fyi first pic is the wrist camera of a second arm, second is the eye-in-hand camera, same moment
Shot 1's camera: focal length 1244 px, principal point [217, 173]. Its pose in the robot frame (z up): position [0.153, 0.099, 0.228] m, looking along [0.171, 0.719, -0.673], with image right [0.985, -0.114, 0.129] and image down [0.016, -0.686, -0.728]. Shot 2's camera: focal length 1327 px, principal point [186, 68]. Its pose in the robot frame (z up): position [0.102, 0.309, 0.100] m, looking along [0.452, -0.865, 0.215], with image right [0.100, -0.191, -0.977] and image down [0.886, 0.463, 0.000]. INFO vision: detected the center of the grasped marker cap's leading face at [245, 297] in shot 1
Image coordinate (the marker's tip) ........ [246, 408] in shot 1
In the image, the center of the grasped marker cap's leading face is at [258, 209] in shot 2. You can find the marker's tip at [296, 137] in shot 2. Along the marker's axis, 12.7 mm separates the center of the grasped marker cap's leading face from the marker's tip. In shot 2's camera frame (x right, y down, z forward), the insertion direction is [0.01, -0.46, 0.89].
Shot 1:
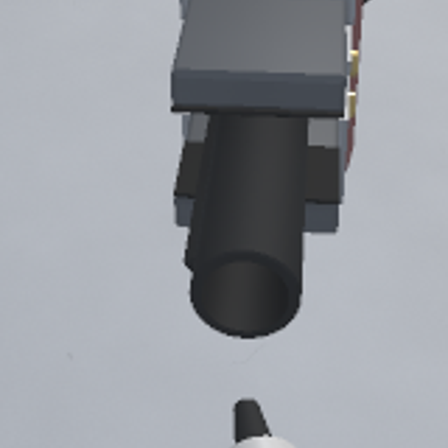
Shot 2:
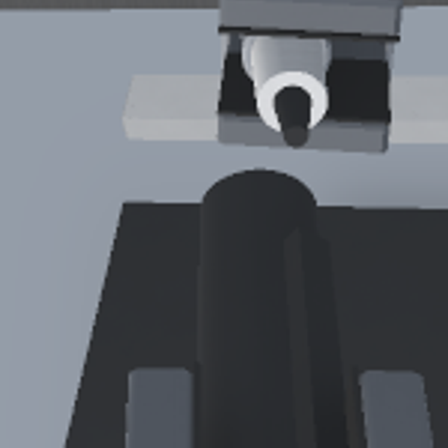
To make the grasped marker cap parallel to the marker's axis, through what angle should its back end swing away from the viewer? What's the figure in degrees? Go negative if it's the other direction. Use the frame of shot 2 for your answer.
-12
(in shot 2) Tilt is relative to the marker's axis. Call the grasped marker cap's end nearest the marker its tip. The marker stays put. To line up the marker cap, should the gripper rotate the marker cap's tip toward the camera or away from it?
Rotate the tip 12° away from the camera.
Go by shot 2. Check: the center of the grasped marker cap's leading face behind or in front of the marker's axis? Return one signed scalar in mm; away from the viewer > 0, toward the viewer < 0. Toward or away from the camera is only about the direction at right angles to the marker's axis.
1.2
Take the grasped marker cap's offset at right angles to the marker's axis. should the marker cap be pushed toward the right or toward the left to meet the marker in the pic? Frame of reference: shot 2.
toward the right
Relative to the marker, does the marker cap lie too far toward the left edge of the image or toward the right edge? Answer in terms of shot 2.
It lies too far toward the left edge.
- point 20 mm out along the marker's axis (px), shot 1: [220, 290]
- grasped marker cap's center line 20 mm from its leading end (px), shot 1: [255, 198]
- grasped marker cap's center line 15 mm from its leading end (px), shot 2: [263, 318]
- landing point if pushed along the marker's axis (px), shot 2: [254, 149]
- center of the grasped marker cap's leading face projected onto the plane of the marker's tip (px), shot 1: [263, 373]
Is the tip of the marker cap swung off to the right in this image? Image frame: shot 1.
No.
